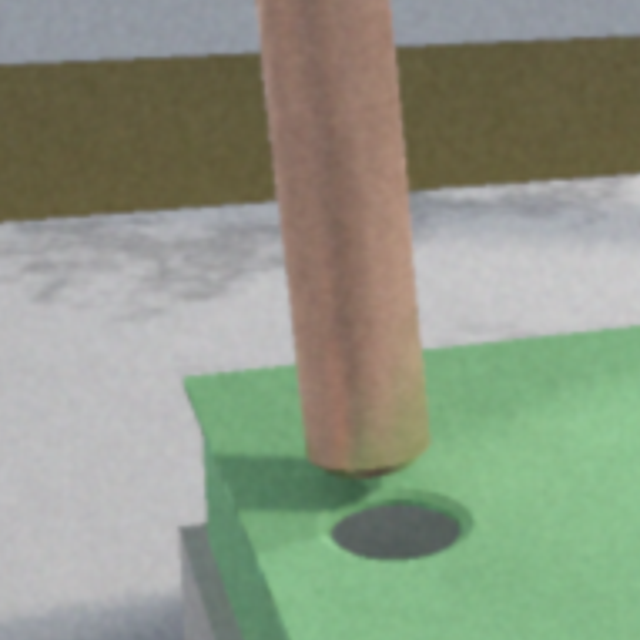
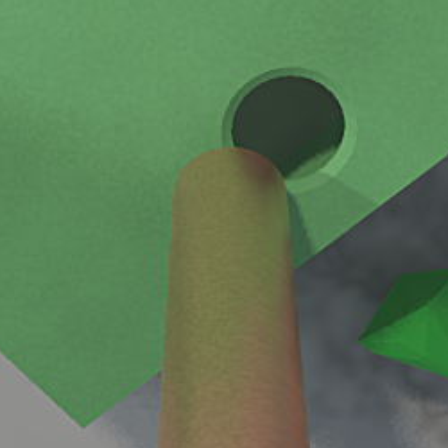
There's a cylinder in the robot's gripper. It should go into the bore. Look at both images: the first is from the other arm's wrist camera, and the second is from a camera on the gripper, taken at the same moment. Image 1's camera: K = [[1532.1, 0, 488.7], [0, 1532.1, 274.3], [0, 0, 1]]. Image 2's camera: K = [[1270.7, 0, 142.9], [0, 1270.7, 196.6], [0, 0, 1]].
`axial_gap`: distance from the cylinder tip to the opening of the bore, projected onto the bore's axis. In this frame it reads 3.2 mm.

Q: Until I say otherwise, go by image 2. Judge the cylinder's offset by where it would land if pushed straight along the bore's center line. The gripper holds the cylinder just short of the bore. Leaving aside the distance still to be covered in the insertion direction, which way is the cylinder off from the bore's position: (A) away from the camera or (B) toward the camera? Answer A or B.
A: A
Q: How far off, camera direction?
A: 6 mm too far from the camera.
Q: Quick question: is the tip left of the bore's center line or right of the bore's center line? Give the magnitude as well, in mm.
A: Left, 10 mm
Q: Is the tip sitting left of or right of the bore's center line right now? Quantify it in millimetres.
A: Left, 10 mm
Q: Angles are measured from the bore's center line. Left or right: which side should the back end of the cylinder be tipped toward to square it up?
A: Right
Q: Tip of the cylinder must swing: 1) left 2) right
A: 1
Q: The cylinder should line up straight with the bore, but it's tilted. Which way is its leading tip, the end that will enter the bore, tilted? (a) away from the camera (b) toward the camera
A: b
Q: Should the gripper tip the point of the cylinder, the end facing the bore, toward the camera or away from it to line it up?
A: Away from it
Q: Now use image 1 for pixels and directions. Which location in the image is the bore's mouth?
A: (395, 523)
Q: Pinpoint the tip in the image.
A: (369, 461)
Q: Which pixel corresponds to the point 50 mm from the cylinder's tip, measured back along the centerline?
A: (330, 77)
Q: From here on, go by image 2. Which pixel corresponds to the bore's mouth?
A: (289, 131)
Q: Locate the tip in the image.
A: (229, 190)
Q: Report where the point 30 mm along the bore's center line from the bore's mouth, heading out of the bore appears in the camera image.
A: (312, 220)
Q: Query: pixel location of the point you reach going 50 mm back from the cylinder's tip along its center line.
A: (232, 419)
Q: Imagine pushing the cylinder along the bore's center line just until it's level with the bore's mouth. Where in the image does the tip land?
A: (228, 181)
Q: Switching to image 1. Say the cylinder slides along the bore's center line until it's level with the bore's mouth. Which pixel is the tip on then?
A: (370, 484)
